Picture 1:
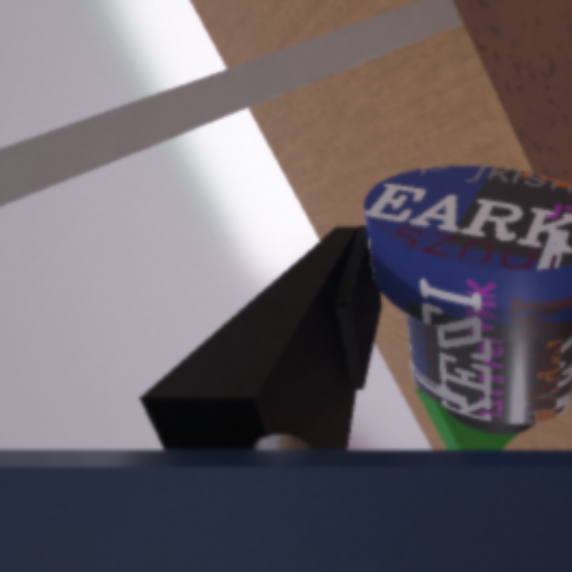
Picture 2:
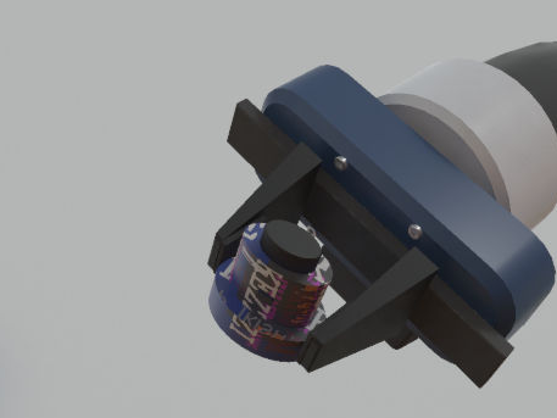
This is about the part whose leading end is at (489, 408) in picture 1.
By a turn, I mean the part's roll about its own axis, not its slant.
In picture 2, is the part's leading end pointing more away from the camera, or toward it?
toward
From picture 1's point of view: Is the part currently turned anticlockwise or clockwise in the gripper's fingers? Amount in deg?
17.0 degrees clockwise
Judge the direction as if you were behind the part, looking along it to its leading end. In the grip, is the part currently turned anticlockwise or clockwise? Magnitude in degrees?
17.0 degrees clockwise
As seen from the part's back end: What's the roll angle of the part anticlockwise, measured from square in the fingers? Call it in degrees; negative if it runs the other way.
-17.0
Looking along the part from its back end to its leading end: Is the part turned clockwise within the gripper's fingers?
yes
